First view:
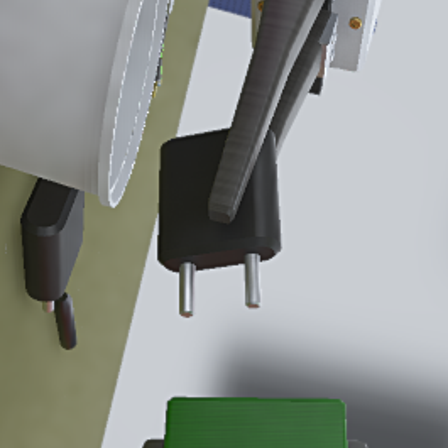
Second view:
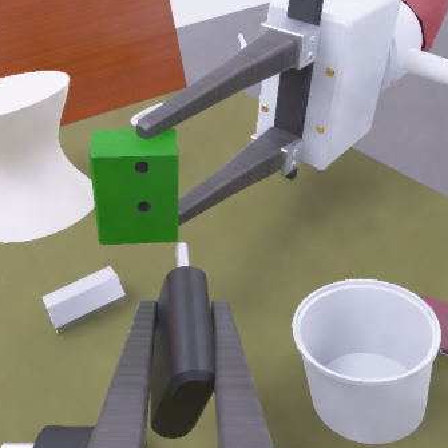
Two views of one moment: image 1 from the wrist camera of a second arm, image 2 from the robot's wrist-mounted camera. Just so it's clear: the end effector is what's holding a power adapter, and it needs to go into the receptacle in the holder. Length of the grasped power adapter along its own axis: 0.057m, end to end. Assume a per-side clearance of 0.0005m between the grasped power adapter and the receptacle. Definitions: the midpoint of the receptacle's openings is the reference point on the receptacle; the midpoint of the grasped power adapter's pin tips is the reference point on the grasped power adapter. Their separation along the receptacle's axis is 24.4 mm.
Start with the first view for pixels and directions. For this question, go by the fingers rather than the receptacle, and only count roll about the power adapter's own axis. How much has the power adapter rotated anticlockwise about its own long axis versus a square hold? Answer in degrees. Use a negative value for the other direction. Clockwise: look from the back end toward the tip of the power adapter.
-14
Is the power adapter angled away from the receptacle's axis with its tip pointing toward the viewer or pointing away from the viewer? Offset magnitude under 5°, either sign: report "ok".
ok
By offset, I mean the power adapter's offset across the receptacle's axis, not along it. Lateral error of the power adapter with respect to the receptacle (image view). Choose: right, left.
Left
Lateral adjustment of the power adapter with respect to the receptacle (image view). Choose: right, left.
Right
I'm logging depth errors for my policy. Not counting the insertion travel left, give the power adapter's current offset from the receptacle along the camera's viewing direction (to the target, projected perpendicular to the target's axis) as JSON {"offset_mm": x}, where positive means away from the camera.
{"offset_mm": -11.0}
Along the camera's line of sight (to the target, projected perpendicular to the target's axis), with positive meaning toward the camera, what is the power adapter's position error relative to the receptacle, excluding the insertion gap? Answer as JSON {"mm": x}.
{"mm": 11.0}
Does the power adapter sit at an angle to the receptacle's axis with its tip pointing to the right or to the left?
Right
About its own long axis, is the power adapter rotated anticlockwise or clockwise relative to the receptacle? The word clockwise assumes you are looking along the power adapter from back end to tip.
Clockwise
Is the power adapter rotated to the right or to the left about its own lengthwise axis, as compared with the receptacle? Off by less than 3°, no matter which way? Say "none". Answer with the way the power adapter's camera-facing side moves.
Left
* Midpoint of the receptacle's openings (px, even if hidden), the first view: (282, 409)
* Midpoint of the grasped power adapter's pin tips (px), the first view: (220, 310)
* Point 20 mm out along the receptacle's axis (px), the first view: (282, 340)
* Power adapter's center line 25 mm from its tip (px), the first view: (218, 230)
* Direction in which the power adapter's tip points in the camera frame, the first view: [0.04, 0.91, -0.42]
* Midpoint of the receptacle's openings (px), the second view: (143, 187)
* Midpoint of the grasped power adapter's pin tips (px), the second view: (175, 263)
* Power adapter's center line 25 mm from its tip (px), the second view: (178, 319)
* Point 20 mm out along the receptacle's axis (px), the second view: (143, 220)
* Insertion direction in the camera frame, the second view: [-0.08, -0.58, 0.81]
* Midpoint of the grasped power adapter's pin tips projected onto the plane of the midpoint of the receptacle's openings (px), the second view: (172, 221)
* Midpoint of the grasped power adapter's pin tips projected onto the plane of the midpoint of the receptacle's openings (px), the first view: (216, 398)
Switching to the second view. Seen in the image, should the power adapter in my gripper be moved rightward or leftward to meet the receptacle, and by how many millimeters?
Leftward, 11.0 mm
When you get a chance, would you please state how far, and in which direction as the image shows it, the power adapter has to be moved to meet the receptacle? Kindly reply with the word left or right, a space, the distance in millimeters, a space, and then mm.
left 11.0 mm
